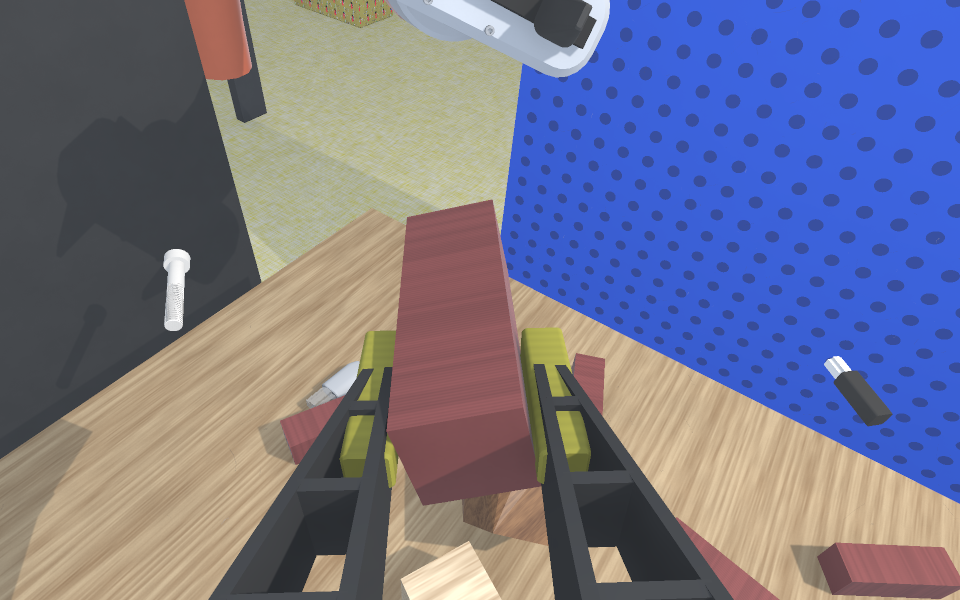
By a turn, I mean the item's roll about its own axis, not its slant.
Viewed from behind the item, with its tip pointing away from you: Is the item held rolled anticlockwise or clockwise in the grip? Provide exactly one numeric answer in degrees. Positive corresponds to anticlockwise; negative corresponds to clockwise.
12

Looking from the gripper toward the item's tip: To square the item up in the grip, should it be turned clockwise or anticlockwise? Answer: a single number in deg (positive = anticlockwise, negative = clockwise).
-12
